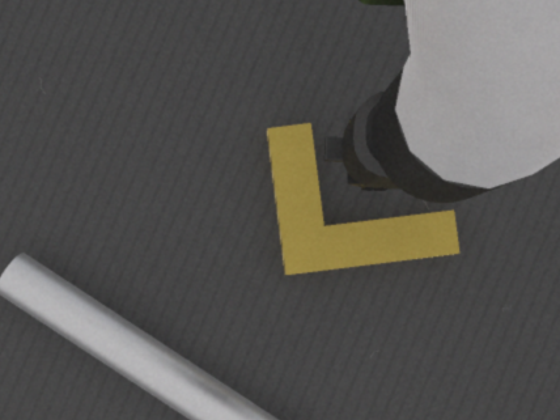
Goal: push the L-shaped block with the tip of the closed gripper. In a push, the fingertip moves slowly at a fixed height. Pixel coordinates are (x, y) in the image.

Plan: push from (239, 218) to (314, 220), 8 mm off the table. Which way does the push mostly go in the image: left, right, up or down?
right

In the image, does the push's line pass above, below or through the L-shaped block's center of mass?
Through it

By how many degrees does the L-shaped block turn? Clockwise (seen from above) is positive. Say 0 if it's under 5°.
0
